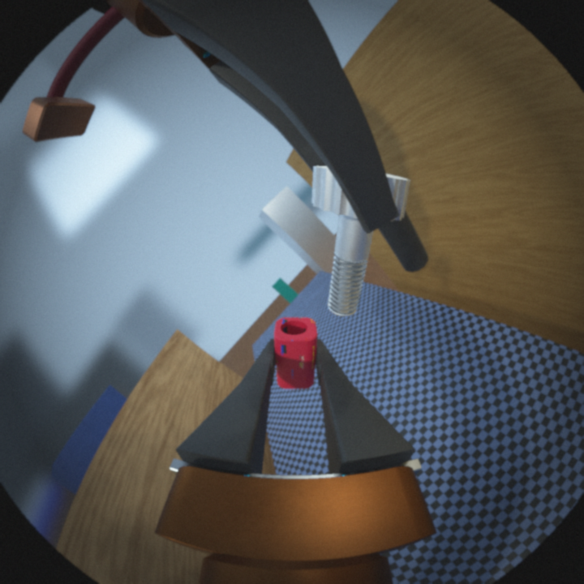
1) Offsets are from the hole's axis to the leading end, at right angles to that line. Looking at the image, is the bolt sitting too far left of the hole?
No
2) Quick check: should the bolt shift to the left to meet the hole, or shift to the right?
It should shift to the left.
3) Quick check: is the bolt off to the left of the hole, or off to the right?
It's off to the right.
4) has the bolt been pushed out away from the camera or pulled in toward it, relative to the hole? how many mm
pulled in toward the camera, 9.1 mm
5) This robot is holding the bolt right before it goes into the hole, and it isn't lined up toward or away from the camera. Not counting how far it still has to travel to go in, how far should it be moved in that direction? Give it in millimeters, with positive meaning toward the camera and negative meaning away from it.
-9.1 mm
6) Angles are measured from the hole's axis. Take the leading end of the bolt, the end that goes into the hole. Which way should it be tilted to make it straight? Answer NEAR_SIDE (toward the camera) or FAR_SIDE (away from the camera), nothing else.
NEAR_SIDE
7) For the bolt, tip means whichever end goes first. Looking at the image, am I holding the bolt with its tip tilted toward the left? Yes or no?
Yes
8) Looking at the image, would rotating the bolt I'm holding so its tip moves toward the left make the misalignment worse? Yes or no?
Yes
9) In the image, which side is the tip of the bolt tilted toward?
Left
